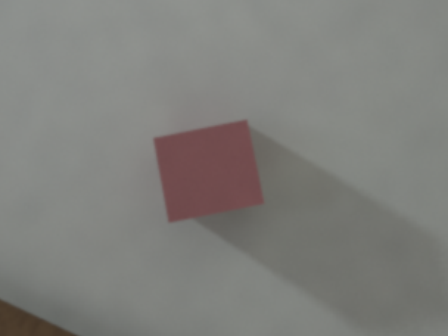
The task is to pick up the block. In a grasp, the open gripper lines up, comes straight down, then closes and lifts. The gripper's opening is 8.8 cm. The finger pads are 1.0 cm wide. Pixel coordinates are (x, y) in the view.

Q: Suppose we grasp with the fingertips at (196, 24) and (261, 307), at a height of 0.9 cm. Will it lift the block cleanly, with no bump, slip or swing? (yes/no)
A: yes
